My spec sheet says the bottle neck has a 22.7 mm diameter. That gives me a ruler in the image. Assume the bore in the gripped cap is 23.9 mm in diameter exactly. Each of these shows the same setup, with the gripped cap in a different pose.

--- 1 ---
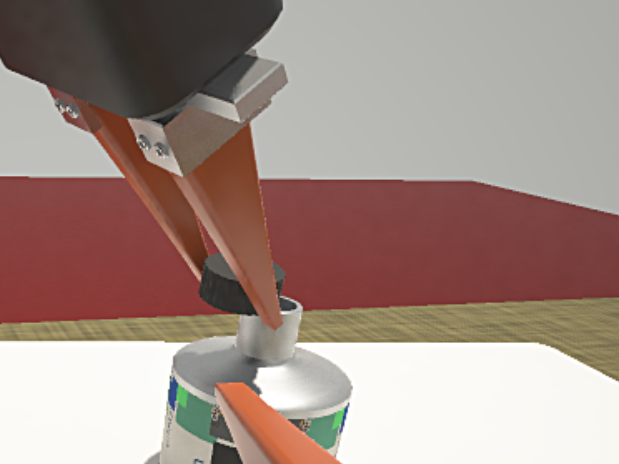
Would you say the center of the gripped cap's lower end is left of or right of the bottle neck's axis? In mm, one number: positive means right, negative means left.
-13
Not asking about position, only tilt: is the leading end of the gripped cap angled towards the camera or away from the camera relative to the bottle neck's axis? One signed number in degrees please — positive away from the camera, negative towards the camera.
+6
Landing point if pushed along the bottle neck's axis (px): [236, 306]
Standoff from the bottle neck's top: 3 mm

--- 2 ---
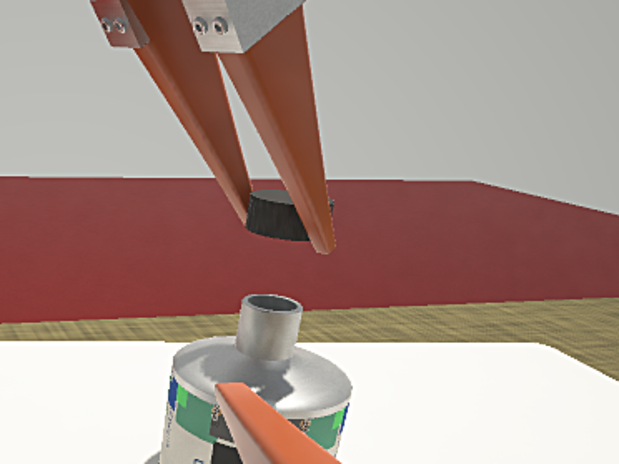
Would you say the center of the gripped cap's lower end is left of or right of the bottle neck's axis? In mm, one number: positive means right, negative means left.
0
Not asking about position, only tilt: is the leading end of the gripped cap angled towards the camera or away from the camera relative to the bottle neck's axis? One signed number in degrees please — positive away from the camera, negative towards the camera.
0
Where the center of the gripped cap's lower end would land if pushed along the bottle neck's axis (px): [272, 303]
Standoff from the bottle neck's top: 28 mm

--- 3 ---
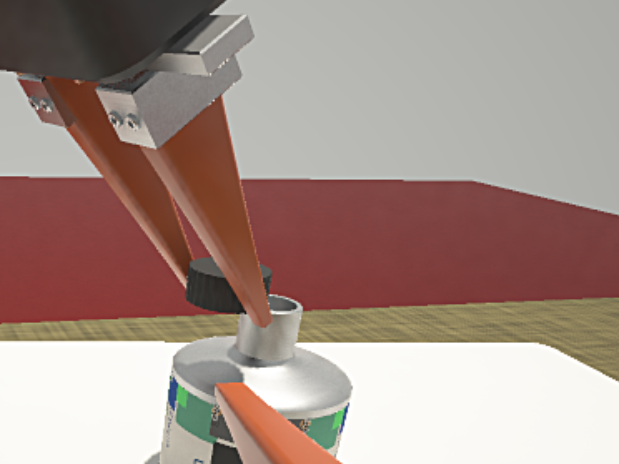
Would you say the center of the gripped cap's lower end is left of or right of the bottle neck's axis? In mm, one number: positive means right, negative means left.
-17
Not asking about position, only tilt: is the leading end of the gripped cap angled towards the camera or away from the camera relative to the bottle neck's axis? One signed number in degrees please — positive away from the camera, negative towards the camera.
-1
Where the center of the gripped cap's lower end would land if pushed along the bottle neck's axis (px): [223, 312]
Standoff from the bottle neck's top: 4 mm

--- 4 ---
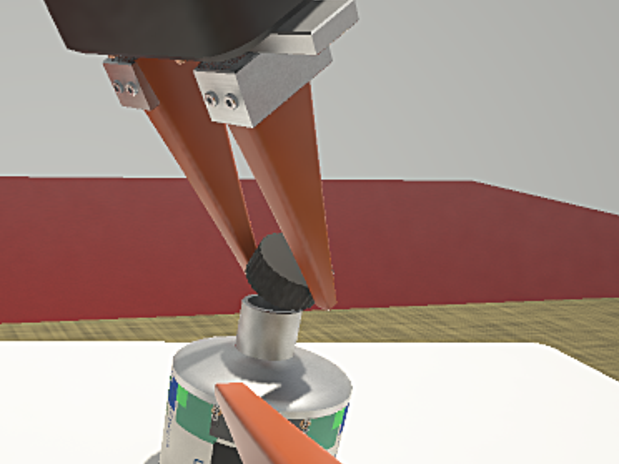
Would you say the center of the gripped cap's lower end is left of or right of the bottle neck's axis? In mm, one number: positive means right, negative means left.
+2
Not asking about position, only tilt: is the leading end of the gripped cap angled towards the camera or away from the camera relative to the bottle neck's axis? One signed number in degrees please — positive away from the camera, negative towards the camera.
+21
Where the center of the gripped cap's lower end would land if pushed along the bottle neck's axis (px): [277, 302]
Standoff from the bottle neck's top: 8 mm

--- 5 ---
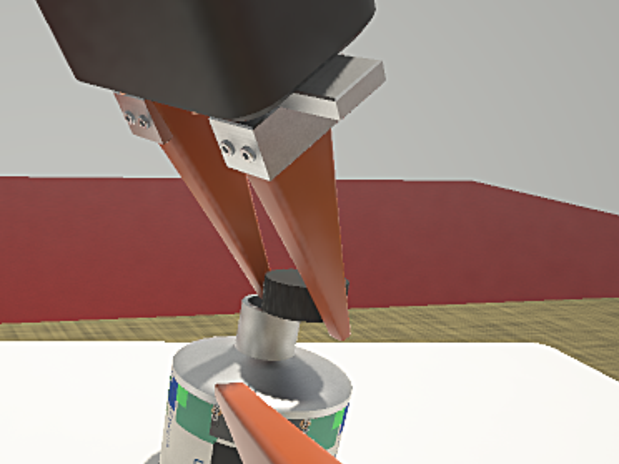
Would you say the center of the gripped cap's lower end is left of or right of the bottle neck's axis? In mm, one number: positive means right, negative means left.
+11
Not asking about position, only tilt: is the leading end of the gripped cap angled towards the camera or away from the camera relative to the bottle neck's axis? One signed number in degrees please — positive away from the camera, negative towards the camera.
-2
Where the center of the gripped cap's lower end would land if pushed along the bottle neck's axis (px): [301, 313]
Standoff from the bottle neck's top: 1 mm

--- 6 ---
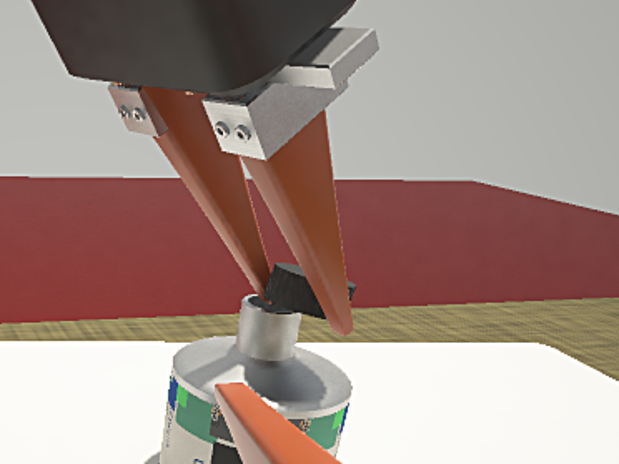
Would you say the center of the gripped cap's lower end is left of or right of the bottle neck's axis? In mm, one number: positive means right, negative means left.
+11
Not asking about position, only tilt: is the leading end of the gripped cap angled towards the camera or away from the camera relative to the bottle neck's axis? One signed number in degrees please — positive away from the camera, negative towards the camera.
-8
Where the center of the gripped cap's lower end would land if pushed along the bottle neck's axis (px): [301, 316]
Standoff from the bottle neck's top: 3 mm
